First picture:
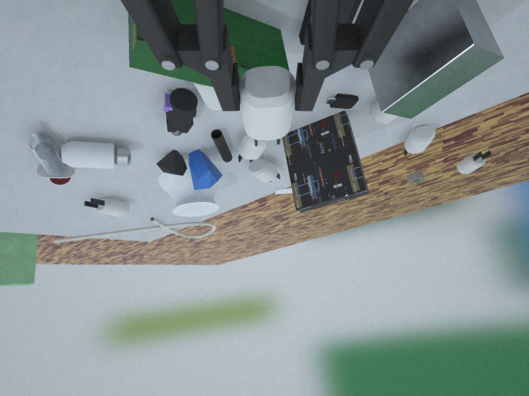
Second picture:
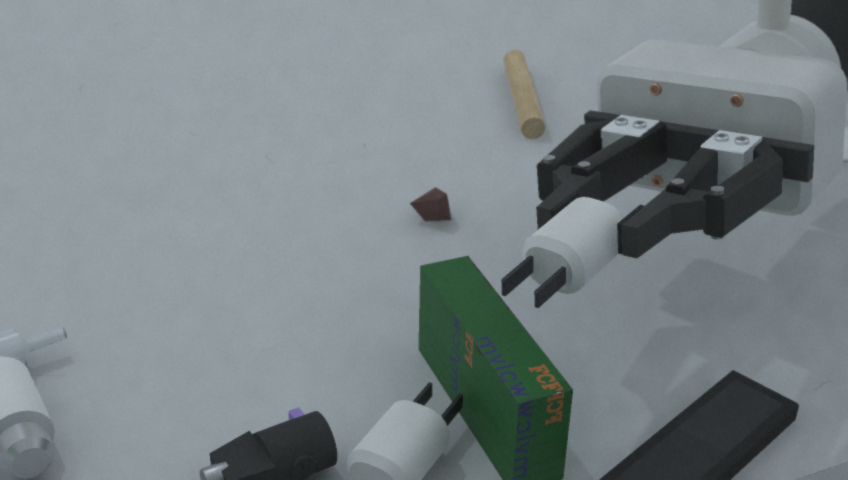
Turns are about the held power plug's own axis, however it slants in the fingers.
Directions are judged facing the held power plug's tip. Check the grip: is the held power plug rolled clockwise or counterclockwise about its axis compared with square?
Clockwise

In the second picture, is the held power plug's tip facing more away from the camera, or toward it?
Toward

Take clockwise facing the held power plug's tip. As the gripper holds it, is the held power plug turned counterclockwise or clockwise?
Clockwise
